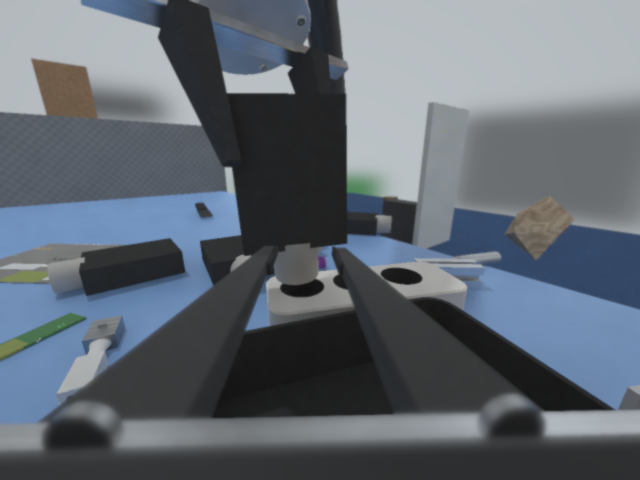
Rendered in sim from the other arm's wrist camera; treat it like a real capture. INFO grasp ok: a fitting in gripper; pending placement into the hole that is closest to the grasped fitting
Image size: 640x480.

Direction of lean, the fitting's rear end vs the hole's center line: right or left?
Left

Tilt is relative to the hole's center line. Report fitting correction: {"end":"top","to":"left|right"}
{"end":"top","to":"right"}

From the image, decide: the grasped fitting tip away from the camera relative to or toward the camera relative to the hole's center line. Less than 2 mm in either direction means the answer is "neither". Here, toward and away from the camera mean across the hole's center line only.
neither

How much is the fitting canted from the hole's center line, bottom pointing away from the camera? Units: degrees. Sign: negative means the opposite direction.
1
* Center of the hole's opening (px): (302, 286)
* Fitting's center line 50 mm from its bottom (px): (290, 189)
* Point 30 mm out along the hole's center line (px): (301, 239)
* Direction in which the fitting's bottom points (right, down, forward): [0.04, 0.95, 0.31]
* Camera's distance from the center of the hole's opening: 16.3 cm
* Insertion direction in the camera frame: [0.00, 0.95, 0.30]
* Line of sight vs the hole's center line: 63°
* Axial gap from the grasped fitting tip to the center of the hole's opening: 8 mm
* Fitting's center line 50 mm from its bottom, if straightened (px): (294, 189)
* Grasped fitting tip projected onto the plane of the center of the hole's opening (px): (297, 287)
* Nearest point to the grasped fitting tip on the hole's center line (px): (302, 274)
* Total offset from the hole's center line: 3 mm
